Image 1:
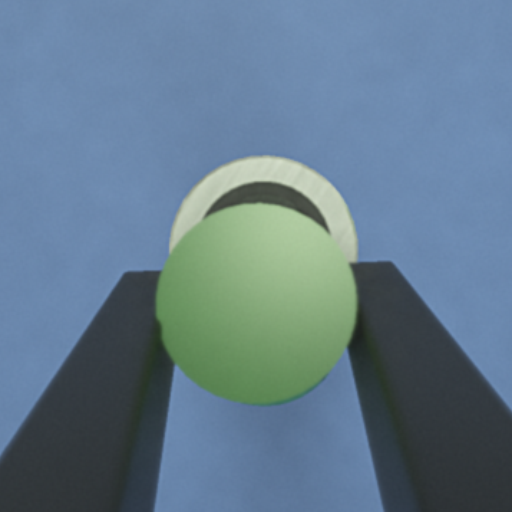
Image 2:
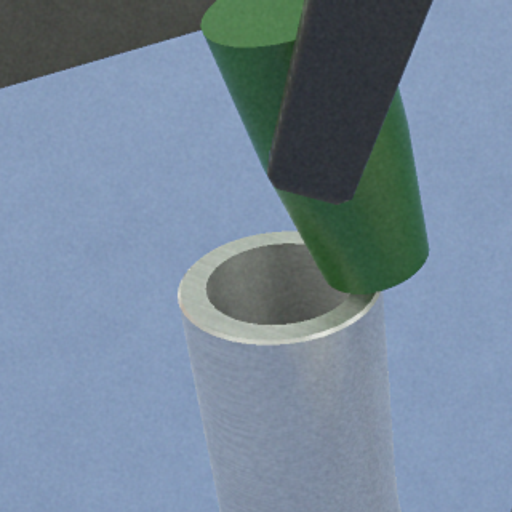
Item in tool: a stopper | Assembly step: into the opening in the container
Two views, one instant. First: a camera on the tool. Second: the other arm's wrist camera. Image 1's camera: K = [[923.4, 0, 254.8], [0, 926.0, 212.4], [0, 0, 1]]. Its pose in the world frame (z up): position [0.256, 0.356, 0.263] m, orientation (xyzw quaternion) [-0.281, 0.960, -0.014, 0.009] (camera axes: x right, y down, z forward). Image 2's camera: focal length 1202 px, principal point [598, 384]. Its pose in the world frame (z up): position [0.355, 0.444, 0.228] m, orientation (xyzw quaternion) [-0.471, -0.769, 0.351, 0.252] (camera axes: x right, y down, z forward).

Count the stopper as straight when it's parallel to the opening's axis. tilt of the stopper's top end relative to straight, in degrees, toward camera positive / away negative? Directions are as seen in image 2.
+2°
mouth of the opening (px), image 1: [263, 249]
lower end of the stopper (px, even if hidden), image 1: [271, 342]
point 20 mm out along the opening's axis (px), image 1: [263, 251]
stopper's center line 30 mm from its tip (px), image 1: [258, 308]
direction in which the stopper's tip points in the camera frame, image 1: [0.06, 0.25, 0.97]
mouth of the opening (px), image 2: [281, 282]
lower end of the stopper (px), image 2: [376, 259]
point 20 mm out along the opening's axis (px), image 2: [262, 140]
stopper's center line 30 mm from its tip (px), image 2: [301, 46]
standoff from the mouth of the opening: 2.5 mm
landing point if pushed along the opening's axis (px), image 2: [377, 275]
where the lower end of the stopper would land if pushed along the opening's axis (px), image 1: [271, 340]

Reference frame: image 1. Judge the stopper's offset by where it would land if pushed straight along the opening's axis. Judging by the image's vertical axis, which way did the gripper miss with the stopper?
Down

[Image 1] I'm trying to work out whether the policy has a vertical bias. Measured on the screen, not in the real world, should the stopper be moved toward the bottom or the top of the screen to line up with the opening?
Top

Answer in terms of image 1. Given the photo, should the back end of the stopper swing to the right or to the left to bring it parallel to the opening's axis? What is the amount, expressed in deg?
right, 3 degrees

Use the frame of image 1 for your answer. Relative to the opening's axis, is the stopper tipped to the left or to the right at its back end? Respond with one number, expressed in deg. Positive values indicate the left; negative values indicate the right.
3
